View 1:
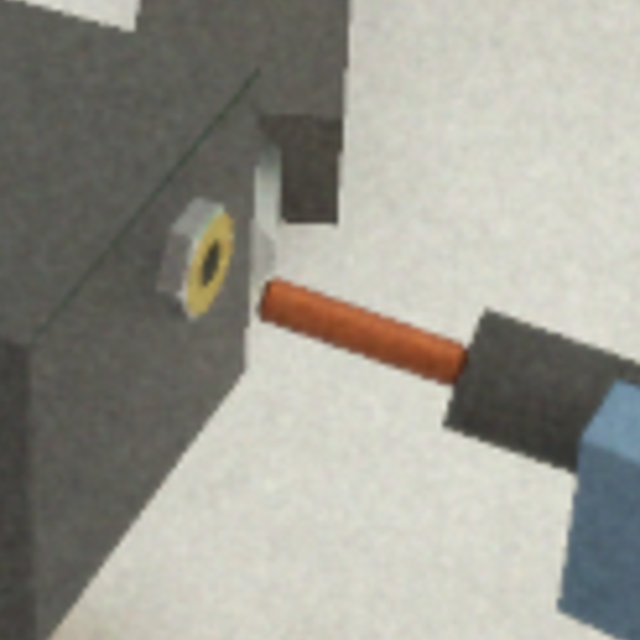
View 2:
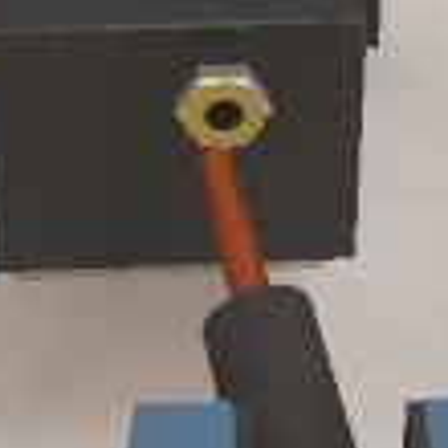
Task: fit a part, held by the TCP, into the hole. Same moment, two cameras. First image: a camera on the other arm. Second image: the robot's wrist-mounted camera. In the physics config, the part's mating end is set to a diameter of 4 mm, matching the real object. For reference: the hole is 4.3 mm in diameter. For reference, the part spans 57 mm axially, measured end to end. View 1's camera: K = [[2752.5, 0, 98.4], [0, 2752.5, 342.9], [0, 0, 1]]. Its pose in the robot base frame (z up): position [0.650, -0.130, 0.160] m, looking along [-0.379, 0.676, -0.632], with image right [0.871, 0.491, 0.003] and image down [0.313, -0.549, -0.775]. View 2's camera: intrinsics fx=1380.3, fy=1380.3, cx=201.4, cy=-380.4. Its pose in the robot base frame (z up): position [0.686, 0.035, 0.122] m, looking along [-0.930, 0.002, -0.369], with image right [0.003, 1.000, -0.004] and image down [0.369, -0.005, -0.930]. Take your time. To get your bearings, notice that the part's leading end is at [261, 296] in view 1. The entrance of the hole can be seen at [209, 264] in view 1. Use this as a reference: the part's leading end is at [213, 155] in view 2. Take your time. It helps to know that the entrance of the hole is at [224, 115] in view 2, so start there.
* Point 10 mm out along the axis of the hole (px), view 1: [317, 297]
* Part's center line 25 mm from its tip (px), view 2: [277, 392]
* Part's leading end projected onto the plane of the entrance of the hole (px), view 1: [202, 278]
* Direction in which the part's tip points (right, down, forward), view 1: [-0.94, -0.33, 0.08]
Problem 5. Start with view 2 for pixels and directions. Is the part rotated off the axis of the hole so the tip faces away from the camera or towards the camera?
Towards
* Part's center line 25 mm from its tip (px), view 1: [542, 395]
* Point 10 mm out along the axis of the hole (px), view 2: [230, 183]
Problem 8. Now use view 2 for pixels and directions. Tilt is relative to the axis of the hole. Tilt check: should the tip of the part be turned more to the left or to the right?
right
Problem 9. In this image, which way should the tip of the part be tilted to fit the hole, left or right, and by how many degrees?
Right, 10 degrees
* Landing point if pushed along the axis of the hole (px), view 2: [210, 118]
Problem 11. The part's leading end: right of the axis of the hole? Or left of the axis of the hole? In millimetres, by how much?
Left, 1.5 mm
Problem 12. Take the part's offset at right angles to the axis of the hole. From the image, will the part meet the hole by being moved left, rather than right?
No
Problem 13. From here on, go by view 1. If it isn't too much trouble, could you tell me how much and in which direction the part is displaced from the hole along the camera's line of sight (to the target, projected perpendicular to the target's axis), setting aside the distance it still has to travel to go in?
0.9 mm toward the camera
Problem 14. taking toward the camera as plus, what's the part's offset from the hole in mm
+0.9 mm
